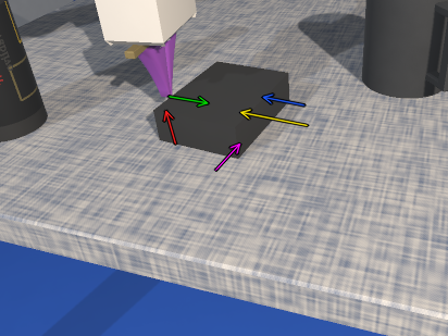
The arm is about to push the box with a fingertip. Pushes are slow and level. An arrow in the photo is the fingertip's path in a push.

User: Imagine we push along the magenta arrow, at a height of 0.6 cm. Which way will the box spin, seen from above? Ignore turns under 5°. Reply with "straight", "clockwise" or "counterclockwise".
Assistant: counterclockwise
